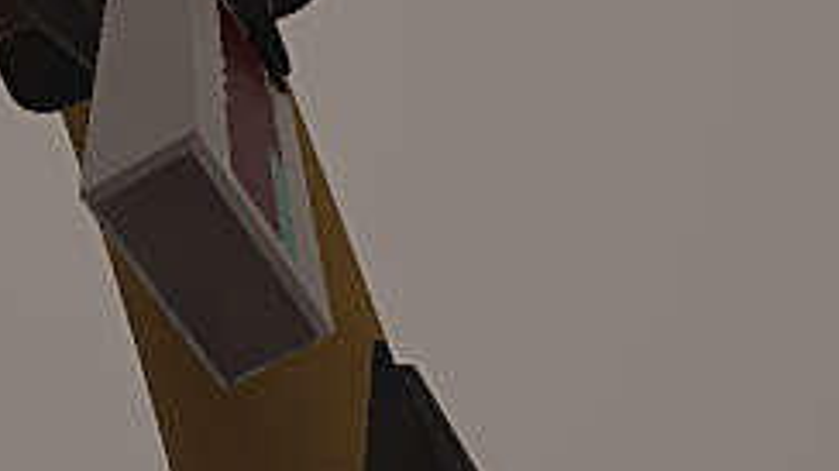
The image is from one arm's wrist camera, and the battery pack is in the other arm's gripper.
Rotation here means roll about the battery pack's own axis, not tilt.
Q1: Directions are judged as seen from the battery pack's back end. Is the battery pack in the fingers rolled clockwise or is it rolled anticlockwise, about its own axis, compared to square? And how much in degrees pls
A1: 12° clockwise
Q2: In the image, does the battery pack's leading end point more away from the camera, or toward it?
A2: toward
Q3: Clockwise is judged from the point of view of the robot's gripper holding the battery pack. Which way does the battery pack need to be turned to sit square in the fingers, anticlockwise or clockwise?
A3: anticlockwise
